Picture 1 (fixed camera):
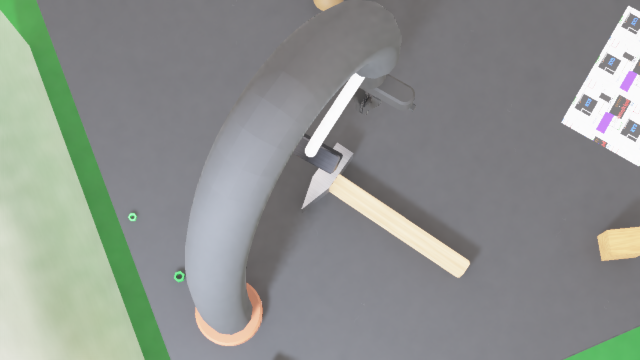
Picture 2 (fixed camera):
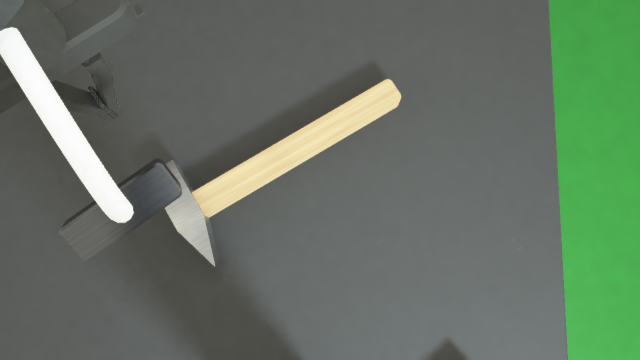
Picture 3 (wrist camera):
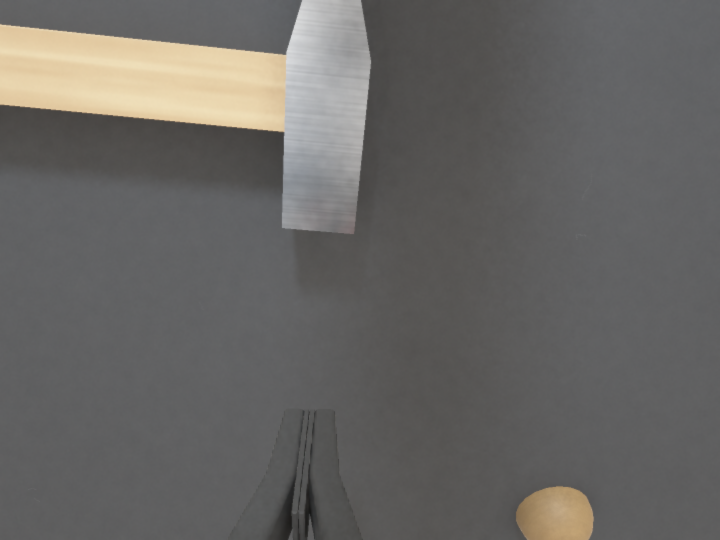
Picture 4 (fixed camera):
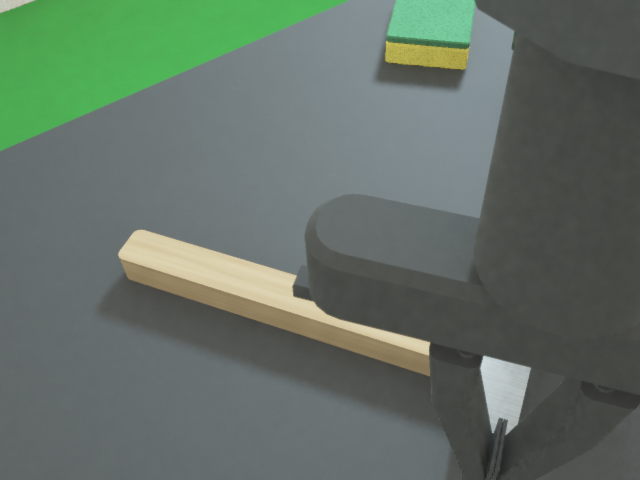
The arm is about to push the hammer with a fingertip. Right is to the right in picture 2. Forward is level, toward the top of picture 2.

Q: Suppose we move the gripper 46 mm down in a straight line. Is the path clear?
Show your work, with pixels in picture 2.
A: Path of the gripper's tip: (111, 109) to (129, 124)
Height above the table: 80 mm to 34 mm
Nothing is in the way.
Answer: Yes.
